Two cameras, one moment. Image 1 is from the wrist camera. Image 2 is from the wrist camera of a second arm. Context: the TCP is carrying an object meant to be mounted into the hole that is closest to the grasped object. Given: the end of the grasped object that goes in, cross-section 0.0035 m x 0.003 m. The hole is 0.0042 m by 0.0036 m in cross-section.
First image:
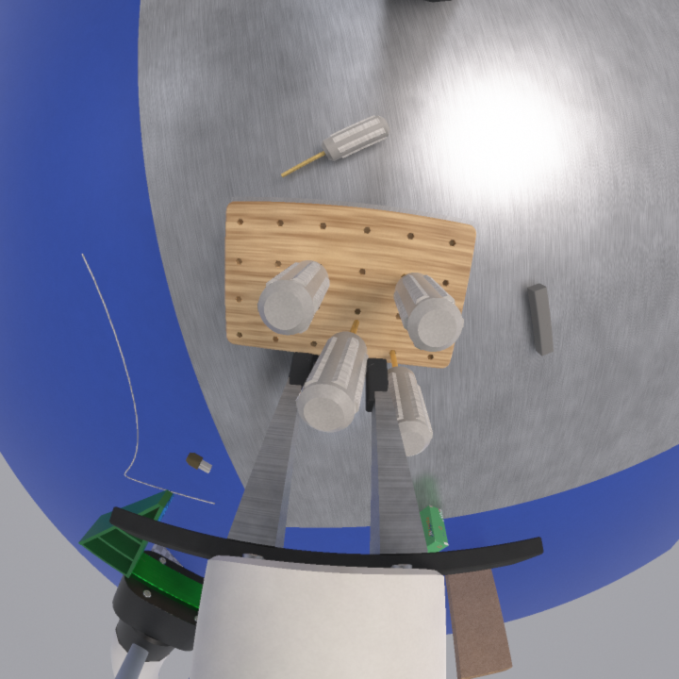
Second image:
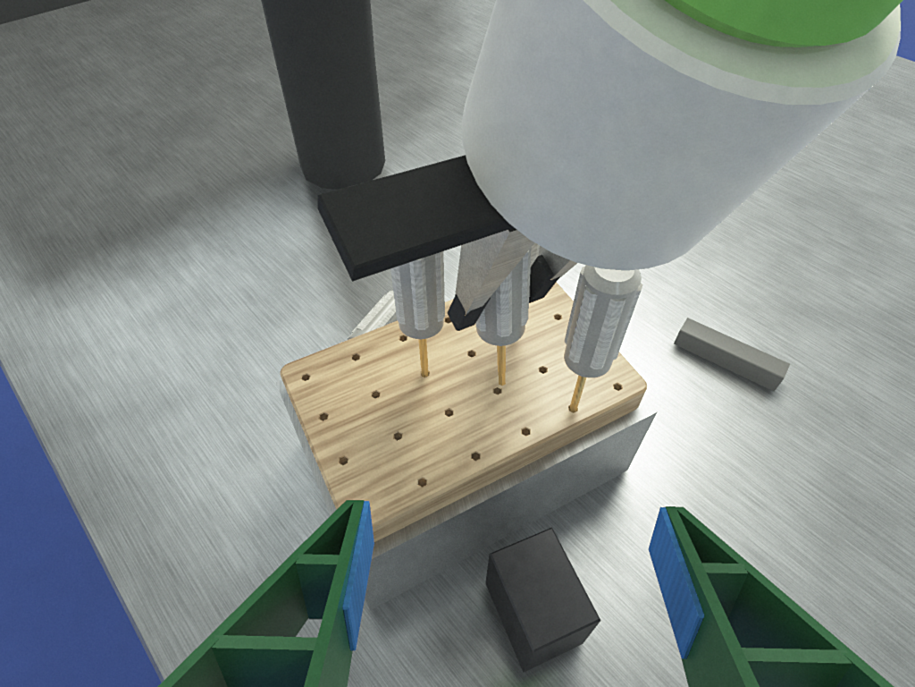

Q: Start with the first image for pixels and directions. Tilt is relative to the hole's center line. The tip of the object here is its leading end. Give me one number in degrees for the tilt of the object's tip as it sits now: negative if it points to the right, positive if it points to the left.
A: -5°
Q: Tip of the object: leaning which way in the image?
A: Right
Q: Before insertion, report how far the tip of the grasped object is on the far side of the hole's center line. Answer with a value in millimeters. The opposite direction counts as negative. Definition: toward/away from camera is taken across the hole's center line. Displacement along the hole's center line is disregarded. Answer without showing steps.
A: 3.1
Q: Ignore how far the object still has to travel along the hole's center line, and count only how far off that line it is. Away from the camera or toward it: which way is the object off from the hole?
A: away
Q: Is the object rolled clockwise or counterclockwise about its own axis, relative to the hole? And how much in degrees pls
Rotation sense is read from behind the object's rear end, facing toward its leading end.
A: Hard to tell from this view: somewhere between 4° clockwise and 30° counterclockwise. I'd look again from closer, or from another side.
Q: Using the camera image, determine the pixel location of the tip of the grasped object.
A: (356, 322)
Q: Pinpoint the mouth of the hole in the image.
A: (357, 311)
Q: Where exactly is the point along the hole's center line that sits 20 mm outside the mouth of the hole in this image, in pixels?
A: (356, 322)
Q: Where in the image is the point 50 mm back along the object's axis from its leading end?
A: (343, 359)
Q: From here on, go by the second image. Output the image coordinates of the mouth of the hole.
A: (497, 390)
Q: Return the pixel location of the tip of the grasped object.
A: (502, 382)
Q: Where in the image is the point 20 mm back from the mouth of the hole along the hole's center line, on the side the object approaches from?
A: (499, 364)
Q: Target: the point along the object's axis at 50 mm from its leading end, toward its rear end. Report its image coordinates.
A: (500, 311)
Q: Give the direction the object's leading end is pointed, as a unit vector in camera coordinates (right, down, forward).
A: [0.08, 0.59, 0.81]
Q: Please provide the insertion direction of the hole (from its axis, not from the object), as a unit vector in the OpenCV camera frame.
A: [0.00, 0.63, 0.78]
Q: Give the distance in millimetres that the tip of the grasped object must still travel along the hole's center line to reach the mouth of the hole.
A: 10.2 mm
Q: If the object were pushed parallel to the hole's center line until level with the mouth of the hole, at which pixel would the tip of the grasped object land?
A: (500, 395)
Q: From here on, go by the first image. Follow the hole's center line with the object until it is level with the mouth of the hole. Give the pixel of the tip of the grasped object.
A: (356, 316)
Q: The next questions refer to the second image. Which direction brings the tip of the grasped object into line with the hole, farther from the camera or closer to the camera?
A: farther
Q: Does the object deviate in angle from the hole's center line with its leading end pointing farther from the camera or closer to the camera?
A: farther
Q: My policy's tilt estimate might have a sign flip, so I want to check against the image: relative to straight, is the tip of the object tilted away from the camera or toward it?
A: The tip is tilted away from the camera.
